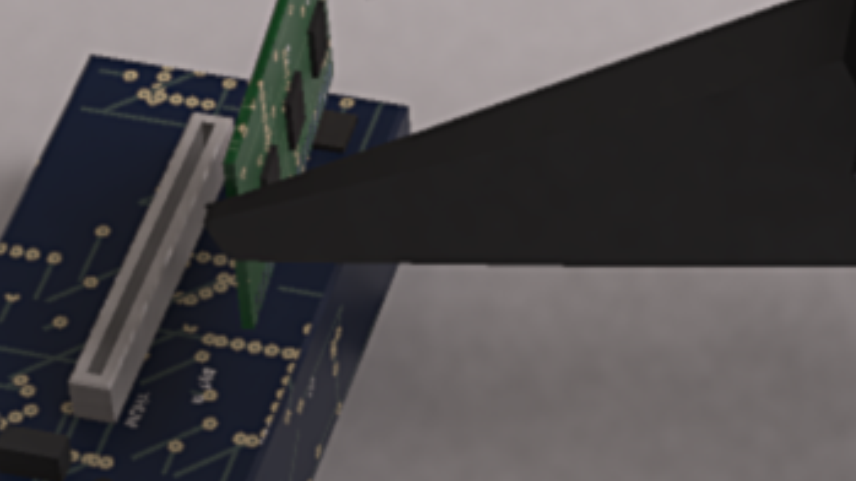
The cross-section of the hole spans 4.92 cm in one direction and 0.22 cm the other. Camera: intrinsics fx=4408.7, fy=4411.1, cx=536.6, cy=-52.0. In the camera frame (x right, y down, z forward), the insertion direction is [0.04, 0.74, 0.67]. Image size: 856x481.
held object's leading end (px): [289, 198]
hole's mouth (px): [152, 244]
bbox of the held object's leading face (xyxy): [242, 76, 333, 327]
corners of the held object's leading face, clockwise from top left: [322, 76], [333, 77], [254, 327], [242, 326]
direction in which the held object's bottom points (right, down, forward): [0.04, 0.74, 0.67]
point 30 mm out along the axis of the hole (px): [131, 87]
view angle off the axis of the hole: 45 degrees
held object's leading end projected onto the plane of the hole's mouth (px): [296, 269]
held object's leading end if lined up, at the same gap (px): [143, 174]
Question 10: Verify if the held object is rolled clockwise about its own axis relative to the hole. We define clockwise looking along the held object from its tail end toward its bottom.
no
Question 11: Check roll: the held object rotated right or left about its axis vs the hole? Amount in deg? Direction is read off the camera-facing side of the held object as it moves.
right, 5 degrees
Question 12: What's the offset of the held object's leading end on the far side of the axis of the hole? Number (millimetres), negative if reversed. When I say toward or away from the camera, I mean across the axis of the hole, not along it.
-8
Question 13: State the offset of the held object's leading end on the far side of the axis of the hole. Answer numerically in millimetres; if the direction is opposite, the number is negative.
-8
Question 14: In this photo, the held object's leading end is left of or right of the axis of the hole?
right
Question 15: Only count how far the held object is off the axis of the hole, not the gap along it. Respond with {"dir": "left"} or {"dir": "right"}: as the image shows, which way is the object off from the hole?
{"dir": "right"}
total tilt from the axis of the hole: 0 degrees
